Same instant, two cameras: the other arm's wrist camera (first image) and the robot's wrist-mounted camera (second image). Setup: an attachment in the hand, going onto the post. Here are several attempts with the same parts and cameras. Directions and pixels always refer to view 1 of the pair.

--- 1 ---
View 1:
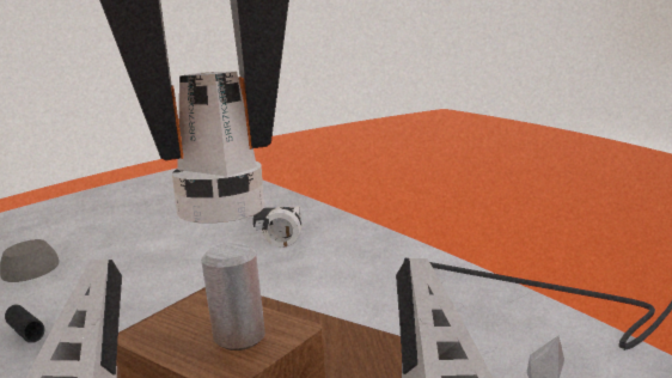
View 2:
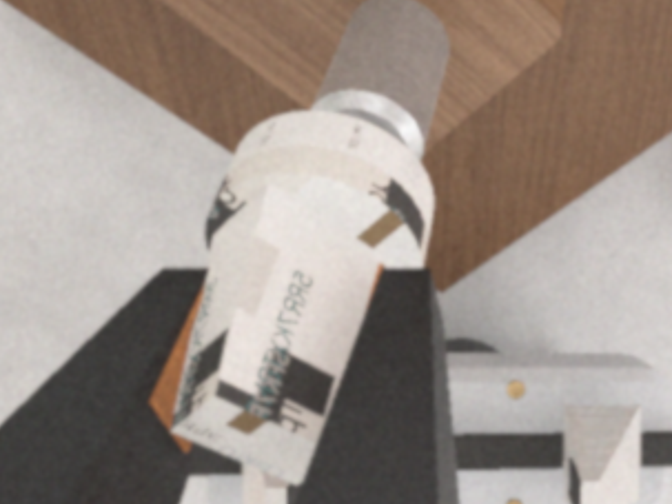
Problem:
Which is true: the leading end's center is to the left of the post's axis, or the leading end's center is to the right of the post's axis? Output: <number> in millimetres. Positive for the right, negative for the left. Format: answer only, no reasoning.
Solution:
-0.6
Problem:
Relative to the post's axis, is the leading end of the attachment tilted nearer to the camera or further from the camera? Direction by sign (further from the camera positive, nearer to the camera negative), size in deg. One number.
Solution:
-0.1
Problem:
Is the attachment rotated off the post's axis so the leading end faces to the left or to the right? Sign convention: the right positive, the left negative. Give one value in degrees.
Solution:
-2.0
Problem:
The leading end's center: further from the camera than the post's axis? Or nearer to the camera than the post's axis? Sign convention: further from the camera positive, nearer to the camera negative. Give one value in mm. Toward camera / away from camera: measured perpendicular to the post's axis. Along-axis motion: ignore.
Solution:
2.1
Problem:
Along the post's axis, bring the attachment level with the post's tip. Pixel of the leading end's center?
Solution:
(225, 248)

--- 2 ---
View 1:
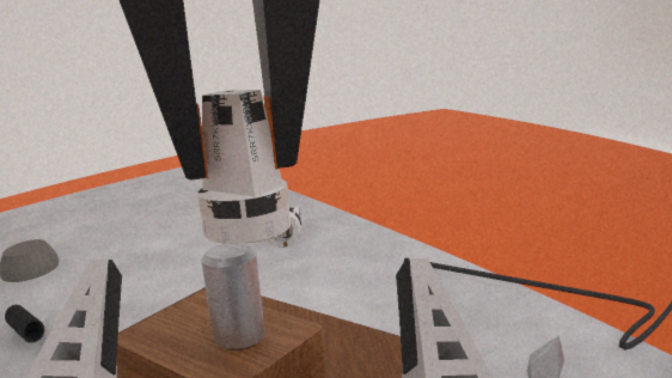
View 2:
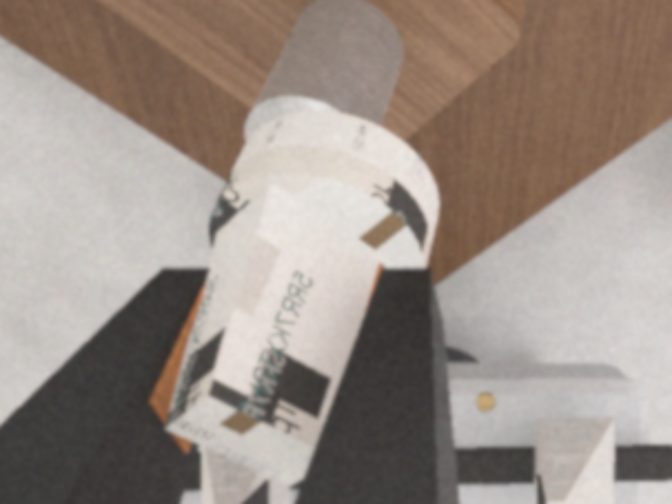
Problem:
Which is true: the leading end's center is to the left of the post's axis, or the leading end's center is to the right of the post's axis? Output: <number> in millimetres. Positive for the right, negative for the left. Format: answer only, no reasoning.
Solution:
7.1
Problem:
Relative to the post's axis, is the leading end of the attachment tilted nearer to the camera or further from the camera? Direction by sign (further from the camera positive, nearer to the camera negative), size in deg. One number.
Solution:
0.0
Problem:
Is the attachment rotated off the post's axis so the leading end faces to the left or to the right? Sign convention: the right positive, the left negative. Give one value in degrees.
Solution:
0.0
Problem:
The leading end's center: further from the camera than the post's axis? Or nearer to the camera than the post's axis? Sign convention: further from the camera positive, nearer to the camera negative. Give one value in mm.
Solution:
-0.8
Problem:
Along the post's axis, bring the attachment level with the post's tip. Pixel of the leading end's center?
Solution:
(249, 248)
